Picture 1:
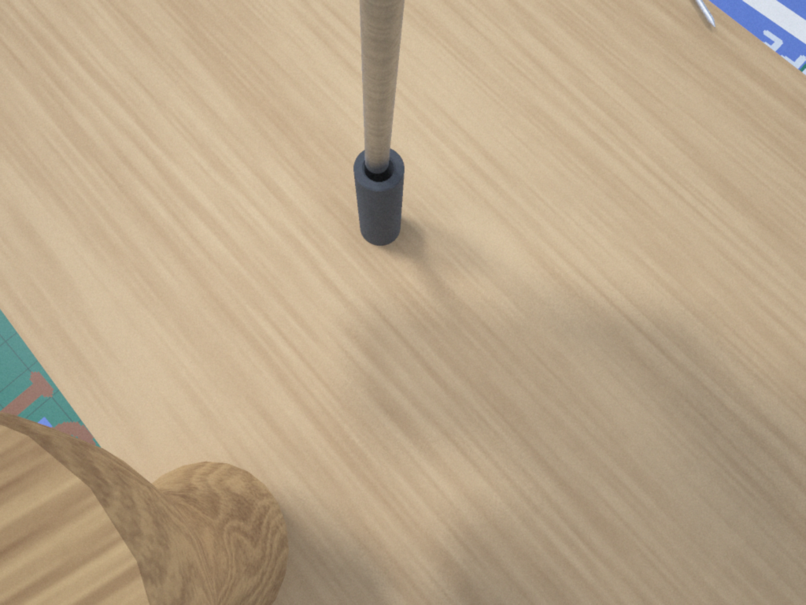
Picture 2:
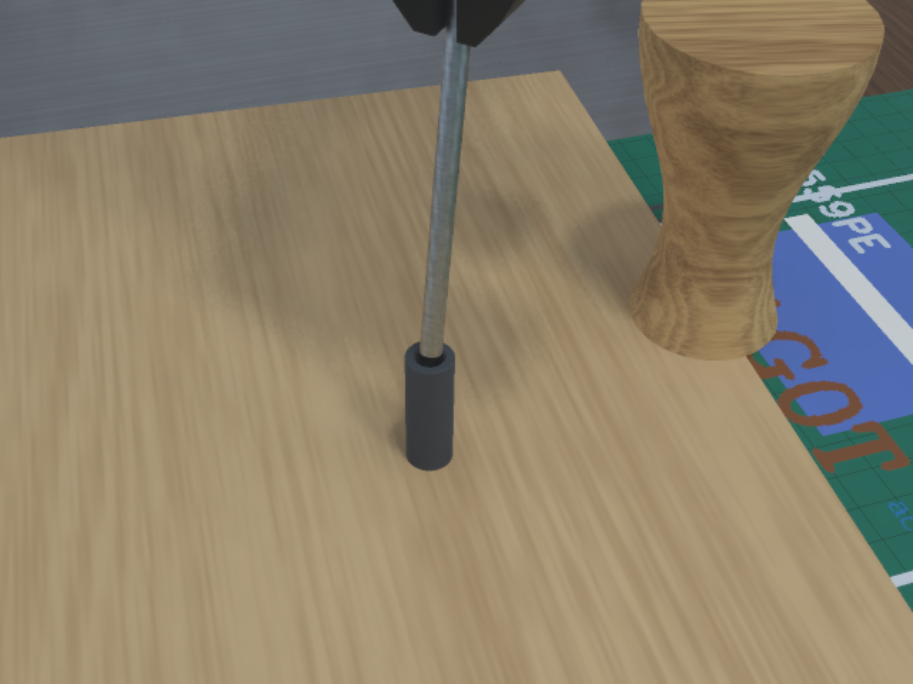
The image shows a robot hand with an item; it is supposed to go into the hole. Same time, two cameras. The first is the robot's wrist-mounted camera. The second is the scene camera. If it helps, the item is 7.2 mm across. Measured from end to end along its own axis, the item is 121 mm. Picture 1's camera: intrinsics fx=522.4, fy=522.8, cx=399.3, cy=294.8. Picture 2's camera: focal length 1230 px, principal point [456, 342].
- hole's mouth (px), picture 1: [379, 167]

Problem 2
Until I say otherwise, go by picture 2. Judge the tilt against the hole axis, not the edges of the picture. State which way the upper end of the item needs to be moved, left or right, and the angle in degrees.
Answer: Left, 4 degrees

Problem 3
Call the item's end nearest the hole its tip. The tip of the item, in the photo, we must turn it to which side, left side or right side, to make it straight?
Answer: right
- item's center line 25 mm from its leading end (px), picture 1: [378, 128]
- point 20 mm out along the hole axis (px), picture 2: [430, 307]
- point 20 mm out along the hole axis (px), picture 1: [378, 129]
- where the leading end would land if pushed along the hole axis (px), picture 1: [377, 166]
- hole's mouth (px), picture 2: [429, 355]

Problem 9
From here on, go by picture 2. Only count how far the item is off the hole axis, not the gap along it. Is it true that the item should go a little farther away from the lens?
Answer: Yes
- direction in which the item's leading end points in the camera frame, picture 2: [-0.08, 0.85, 0.51]
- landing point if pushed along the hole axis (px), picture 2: [430, 357]

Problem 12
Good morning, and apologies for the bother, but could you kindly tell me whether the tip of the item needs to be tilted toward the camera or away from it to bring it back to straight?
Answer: Away

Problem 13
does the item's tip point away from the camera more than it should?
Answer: no
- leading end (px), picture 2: [430, 351]
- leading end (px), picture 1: [376, 162]

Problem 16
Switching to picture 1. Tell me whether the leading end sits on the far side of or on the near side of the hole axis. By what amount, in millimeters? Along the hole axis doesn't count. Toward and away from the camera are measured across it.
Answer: far side, 0.4 mm

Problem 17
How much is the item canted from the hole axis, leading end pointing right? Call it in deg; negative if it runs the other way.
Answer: -1

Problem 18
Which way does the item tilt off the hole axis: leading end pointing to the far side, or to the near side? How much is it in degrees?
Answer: far side, 12°

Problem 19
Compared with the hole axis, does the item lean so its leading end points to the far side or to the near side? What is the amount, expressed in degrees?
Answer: far side, 12°
